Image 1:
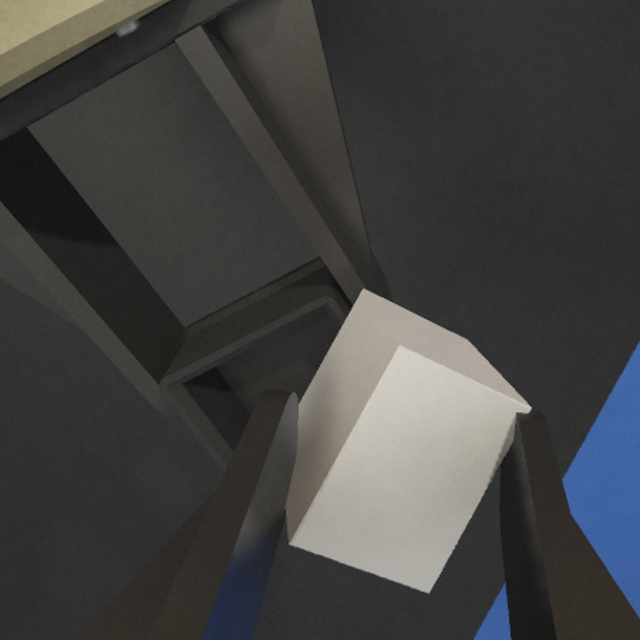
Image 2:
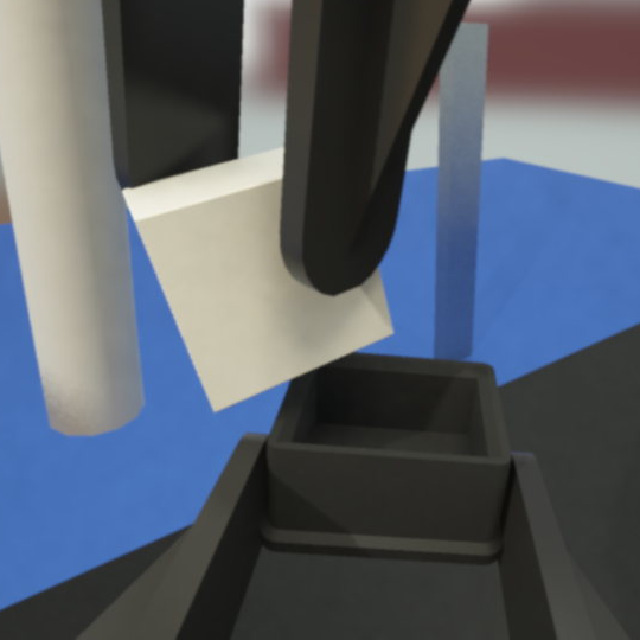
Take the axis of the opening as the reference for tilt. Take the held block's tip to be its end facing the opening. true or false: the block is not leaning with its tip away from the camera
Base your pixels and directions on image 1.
false
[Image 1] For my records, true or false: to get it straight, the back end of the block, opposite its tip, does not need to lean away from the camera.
False
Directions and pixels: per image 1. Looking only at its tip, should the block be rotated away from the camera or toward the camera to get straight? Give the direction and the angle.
Toward the camera, 12°
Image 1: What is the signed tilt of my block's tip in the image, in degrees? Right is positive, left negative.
-10°
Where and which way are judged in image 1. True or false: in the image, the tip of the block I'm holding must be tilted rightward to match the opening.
True
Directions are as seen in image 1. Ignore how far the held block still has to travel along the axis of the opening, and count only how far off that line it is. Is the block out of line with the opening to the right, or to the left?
right
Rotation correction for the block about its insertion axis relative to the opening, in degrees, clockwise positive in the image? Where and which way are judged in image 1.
+30
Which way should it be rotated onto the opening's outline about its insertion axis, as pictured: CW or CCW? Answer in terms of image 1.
CW
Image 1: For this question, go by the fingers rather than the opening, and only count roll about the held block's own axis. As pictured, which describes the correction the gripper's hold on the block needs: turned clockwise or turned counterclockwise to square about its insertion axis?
It needs to be turned counterclockwise.
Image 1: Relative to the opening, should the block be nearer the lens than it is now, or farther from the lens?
Farther
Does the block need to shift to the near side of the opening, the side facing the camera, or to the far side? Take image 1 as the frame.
far
